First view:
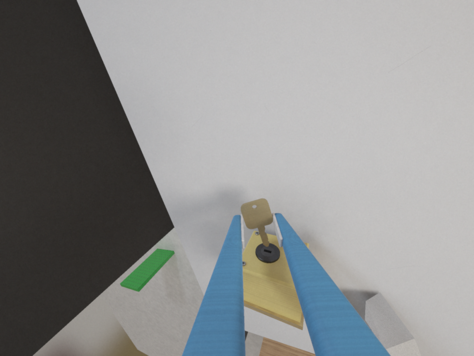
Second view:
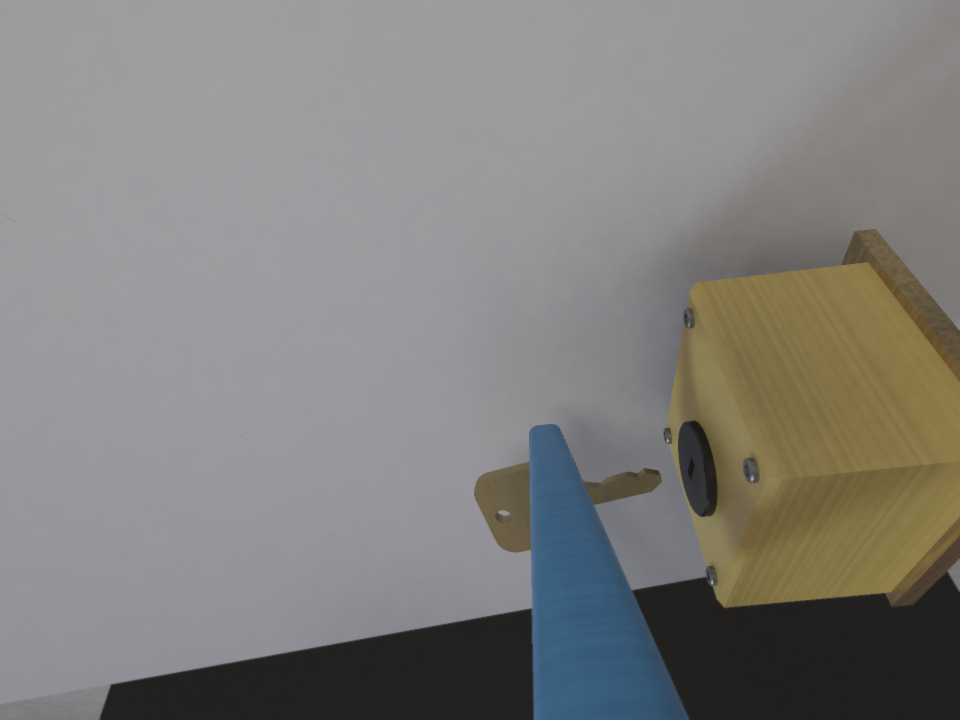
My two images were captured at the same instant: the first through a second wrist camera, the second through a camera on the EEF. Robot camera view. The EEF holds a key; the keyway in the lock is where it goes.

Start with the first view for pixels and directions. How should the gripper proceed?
Swing the key's rear end 16° right and 6° toward the camera, pivoting on its tip. Roll it 23° clockwise, as seen from its rear end. Move the key 0.10 cm away from the camera. Then guide it straight in.
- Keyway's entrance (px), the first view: (267, 251)
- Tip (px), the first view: (267, 245)
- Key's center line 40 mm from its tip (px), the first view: (254, 206)
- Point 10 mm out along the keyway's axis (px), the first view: (267, 242)
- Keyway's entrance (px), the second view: (691, 468)
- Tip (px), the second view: (660, 476)
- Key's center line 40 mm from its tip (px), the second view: (501, 513)
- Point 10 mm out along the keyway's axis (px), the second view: (648, 473)
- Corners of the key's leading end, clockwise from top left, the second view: (658, 470), (661, 476), (662, 481), (659, 475)
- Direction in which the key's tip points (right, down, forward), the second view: [0.92, -0.29, -0.28]
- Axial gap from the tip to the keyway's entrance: 0.74 cm
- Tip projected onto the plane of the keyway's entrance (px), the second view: (692, 472)
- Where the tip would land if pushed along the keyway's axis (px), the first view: (267, 252)

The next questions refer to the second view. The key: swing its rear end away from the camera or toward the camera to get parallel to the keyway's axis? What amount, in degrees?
Toward, 16°

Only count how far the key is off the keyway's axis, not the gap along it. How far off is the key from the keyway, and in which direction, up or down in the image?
0.9 mm down

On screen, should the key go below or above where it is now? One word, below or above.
above
